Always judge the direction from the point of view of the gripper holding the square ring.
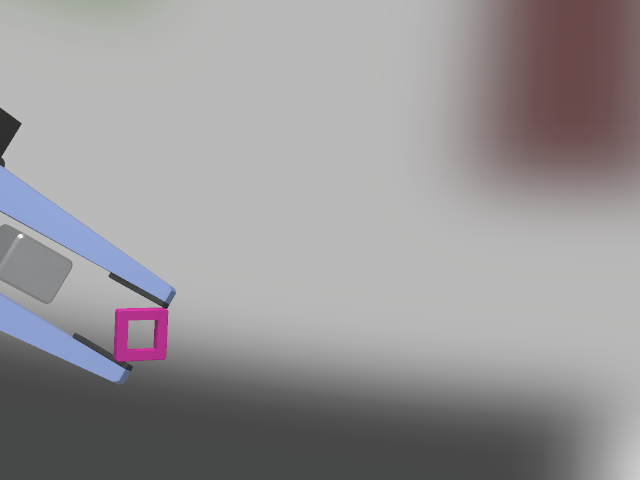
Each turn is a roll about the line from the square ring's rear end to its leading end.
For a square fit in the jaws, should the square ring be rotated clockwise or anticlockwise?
Anticlockwise
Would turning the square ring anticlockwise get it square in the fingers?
Yes
